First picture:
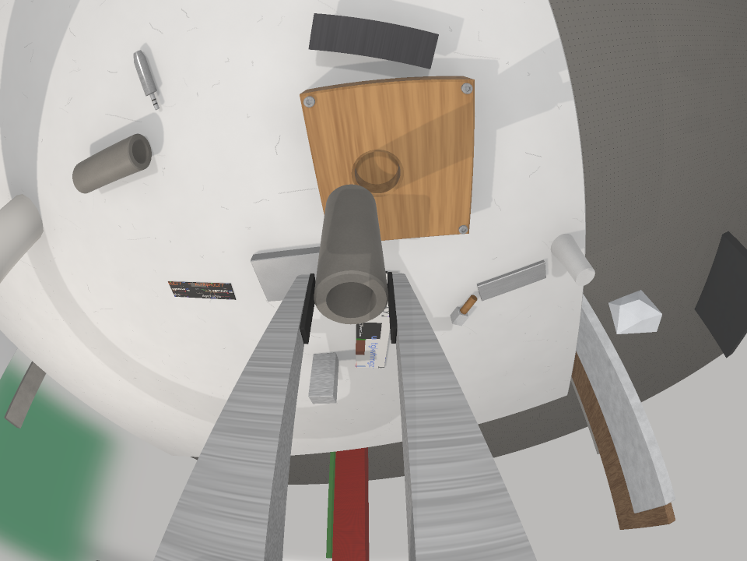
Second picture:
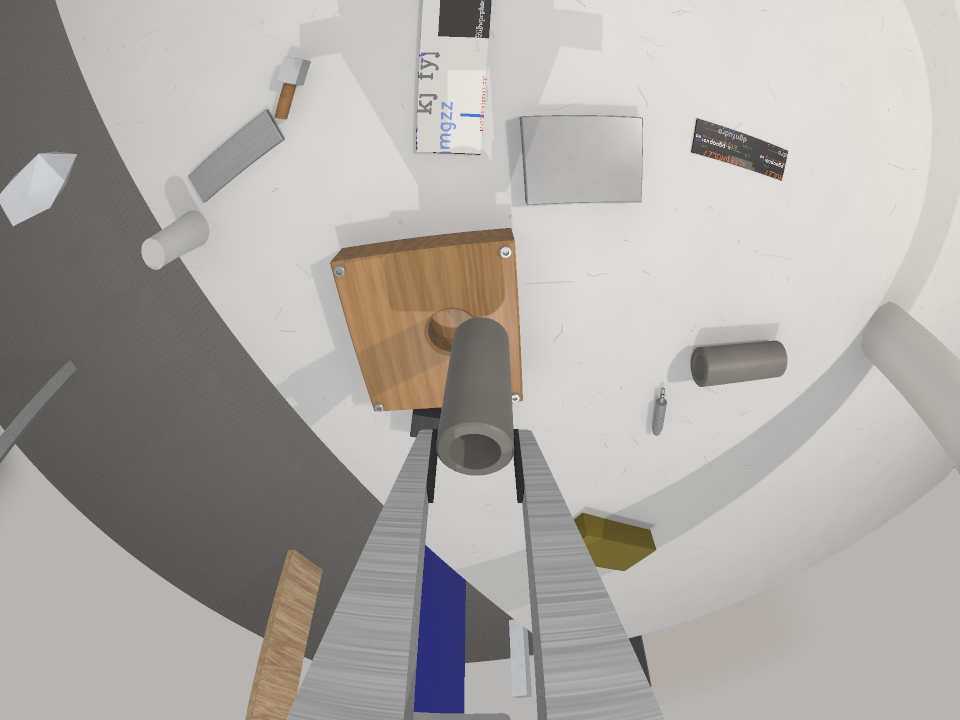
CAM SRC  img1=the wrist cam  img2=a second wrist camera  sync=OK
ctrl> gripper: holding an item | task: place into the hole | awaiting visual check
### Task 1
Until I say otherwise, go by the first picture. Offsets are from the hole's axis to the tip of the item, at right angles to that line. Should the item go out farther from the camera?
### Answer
No

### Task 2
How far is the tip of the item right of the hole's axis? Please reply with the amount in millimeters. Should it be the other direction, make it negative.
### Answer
-16.3

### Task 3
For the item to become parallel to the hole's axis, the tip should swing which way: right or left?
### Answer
right

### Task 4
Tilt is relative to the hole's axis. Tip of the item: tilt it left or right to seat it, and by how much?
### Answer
Right by 2°
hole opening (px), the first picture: (377, 174)
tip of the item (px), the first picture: (350, 207)
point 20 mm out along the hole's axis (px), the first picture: (378, 186)
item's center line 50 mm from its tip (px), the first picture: (351, 258)
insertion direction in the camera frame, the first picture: [-0.01, -0.66, 0.75]
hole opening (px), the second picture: (452, 332)
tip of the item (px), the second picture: (480, 341)
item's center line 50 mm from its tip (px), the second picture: (477, 404)
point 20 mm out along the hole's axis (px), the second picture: (450, 351)
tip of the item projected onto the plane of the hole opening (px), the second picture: (480, 317)
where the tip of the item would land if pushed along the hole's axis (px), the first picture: (352, 188)
